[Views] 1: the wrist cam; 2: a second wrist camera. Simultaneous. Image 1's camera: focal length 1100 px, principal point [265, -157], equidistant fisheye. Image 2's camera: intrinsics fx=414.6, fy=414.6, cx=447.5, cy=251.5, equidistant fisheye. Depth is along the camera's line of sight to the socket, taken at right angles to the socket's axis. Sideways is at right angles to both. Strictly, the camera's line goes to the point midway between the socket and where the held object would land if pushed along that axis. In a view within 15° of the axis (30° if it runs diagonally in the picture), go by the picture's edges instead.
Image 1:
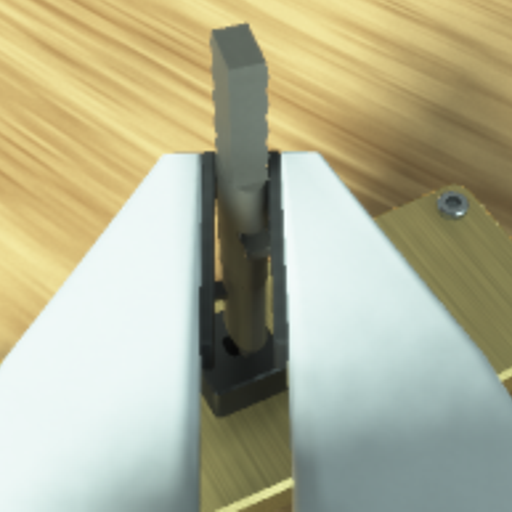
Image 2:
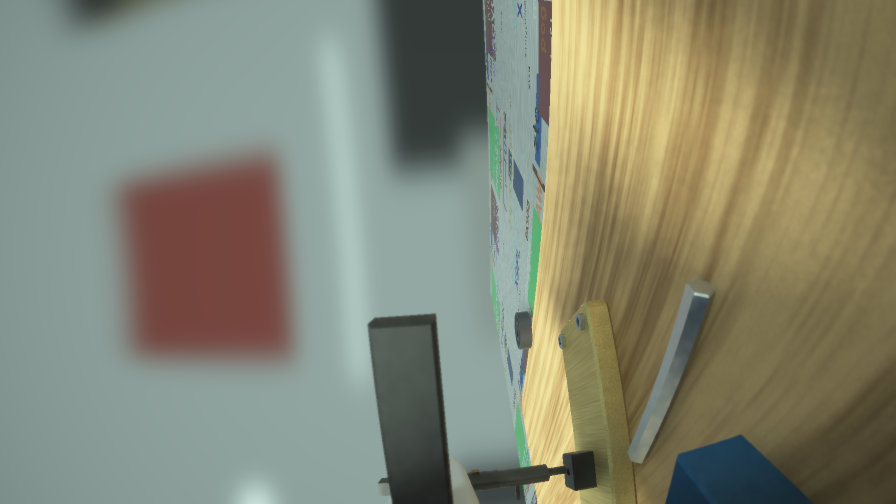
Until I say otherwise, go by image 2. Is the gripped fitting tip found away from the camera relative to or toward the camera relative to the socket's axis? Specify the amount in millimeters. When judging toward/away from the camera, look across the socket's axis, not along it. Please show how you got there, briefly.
Image 2: tip at [565, 469], socket at [568, 471]
Image 1: tip at [246, 347], socket at [233, 345]
Let g be the gap along the axis, d the offset away from image 2's camera, and s the offset downward in image 2
s ≈ -1.0 mm
In image 2 it looks 0.8 mm out along the axis: 0.97 g + 0.23 d = 0.8
In image 1 it looks -0.3 mm out along the axis: 0.54 g + 0.72 d - 0.44 s = -0.3
Solving: g = 1.3 mm, d = -2.0 mm
So: toward, 2.0 mm
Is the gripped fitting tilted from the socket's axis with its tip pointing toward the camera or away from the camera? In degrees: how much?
0°
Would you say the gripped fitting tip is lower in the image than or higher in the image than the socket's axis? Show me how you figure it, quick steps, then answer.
Tip at [565, 469], socket at [568, 471]
Gap along the axis ≈ 1.3 mm
Pushed straight in, it lands at [569, 468]
Its miss has a component of 2.9 px up in the image
Scale that way ≈ 2.98 px/mm
Offset = 2.9 / 2.98 = 1.0 mm
So: higher
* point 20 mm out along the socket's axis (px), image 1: [230, 264]
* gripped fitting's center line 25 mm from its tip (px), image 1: [243, 242]
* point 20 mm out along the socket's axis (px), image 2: [506, 480]
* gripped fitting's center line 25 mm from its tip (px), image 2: [487, 480]
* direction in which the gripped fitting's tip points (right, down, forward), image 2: [1.00, -0.09, 0.00]
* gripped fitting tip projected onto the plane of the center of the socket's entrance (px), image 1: [246, 351]
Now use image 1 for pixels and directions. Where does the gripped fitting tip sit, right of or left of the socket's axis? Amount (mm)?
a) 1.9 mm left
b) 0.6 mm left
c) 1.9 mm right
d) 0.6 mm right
c
